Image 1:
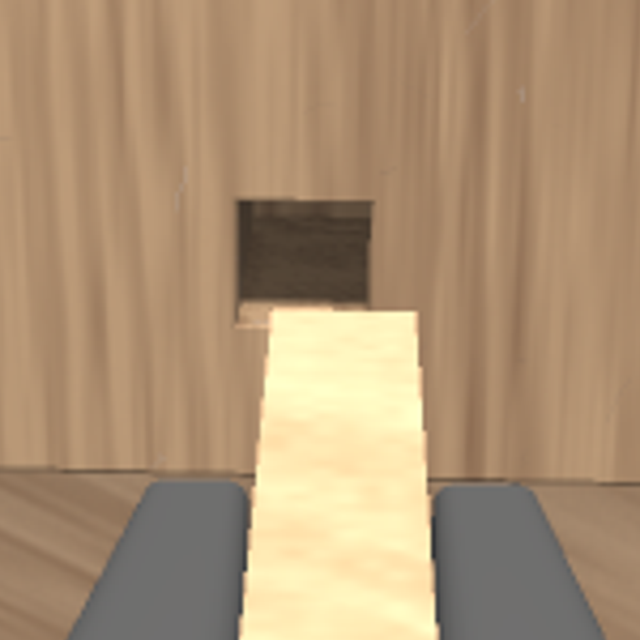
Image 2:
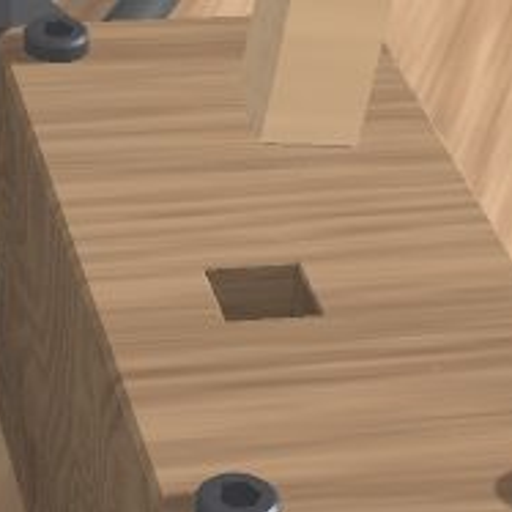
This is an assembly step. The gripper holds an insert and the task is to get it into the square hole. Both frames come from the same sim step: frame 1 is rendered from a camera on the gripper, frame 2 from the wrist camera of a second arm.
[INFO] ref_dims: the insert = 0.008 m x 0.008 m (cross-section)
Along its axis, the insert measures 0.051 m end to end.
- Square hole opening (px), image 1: (303, 265)
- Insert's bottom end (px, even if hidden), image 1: (342, 375)
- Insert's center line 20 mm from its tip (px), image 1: (340, 504)
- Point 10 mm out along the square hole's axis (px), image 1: (297, 328)
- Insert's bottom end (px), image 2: (294, 124)
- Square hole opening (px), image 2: (261, 290)
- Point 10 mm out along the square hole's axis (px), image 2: (273, 186)
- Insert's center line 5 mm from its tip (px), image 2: (307, 67)
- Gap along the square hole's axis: 17.3 mm
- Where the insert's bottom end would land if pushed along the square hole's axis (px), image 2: (273, 308)
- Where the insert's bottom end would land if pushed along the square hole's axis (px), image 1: (349, 261)
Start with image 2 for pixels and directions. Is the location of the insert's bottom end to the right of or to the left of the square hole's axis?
Right
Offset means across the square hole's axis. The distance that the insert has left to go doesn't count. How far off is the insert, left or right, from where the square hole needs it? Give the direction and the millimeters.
1.2 mm right
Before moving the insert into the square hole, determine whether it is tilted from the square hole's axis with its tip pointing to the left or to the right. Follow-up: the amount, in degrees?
Left, 6°
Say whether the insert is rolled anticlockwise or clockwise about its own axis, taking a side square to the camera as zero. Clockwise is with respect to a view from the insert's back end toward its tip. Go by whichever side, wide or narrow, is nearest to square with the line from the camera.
Anticlockwise
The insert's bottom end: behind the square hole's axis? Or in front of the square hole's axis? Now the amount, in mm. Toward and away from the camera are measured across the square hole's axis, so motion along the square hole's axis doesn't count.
In front, 2.6 mm
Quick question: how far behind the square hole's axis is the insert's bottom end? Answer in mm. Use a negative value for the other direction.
-2.6
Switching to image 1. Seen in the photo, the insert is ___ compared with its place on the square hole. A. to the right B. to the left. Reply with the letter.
A
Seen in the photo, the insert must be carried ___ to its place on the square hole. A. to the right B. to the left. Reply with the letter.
B
